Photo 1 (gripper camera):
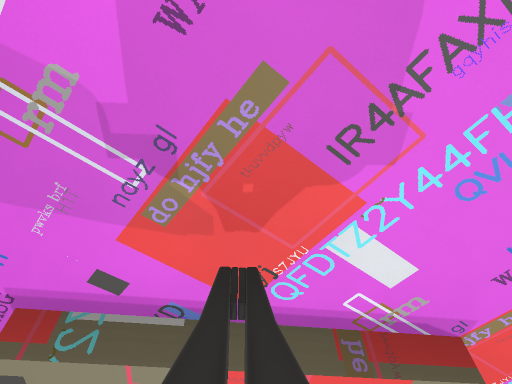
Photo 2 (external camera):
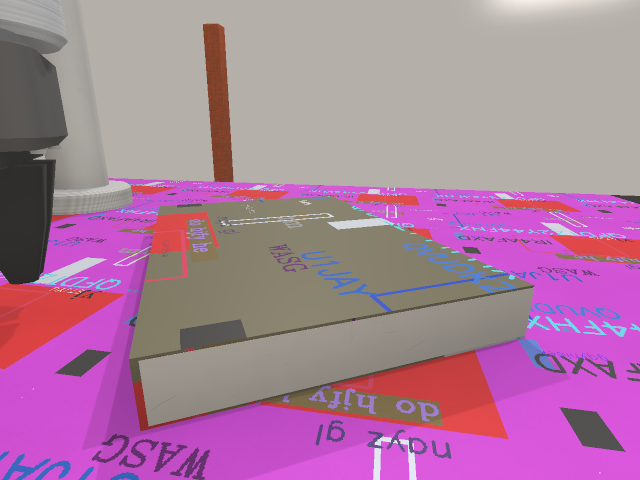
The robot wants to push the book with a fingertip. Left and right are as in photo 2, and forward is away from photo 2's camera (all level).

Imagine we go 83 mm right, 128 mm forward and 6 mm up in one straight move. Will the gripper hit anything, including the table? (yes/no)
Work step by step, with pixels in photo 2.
Path of the gripper's tip: (27, 278) to (265, 206)
Height above the table: 15 mm to 21 mm
After 54 mm, a finger hits the book at (154, 236).
Answer: yes
